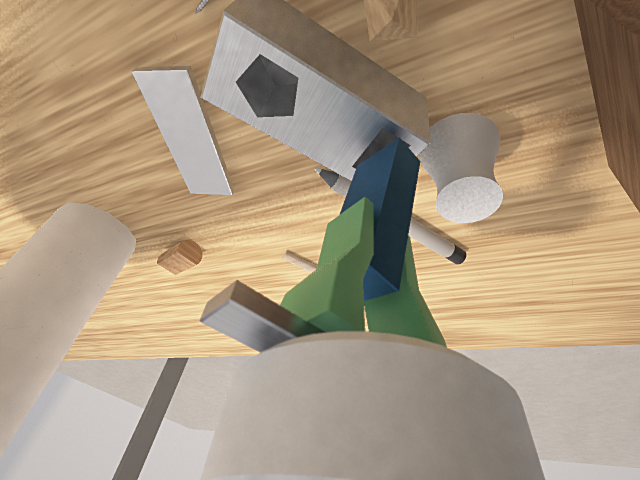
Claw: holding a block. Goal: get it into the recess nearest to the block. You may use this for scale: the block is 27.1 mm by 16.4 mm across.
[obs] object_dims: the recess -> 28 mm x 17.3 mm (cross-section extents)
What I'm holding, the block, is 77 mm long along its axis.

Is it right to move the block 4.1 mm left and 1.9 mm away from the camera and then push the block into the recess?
No. Swing the block's rear end 8 deg right, pivoting on its tip. Turn it 14 deg counterclockwise, as seen from its rear end. Then make that move, and push it straight in.
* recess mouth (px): (379, 156)
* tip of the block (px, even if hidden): (387, 163)
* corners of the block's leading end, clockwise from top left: (358, 165), (399, 137), (419, 160), (377, 184)
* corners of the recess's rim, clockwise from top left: (382, 127), (410, 145), (377, 181), (351, 166)
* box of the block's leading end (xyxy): [358, 137, 419, 184]
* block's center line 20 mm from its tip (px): (381, 188)
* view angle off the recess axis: 34 deg
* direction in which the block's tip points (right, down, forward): [0.28, -0.72, 0.63]
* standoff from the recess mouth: 8.5 mm
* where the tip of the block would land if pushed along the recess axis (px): (388, 153)
